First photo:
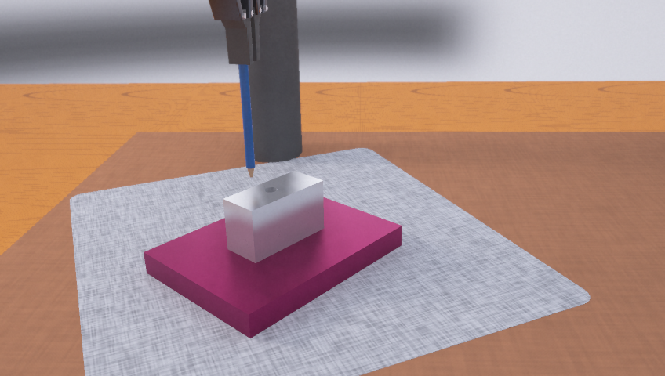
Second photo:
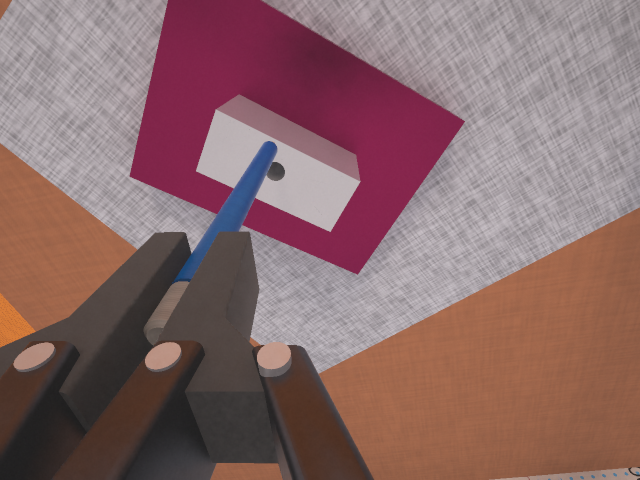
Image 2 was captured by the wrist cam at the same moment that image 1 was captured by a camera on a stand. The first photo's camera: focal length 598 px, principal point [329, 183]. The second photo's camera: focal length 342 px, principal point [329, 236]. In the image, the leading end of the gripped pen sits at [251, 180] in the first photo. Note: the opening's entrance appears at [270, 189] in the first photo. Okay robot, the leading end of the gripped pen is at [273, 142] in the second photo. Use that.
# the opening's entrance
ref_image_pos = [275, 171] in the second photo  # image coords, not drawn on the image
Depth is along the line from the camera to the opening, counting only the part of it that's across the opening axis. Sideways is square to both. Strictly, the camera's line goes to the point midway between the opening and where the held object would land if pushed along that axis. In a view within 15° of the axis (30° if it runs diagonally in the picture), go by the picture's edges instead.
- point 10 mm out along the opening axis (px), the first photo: [270, 179]
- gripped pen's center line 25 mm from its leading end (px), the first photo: [249, 153]
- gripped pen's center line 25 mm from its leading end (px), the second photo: [264, 157]
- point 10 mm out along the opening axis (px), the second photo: [272, 178]
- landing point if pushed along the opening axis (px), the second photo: [275, 138]
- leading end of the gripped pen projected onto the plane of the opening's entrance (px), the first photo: [252, 187]
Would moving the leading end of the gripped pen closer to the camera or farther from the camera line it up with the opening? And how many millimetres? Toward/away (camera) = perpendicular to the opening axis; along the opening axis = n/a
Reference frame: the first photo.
8.7 mm closer
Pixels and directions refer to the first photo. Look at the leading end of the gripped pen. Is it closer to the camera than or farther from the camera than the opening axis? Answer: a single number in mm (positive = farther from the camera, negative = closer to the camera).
8.7
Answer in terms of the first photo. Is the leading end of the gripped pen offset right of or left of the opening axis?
left
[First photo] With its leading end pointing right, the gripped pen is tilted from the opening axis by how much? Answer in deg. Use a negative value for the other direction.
0
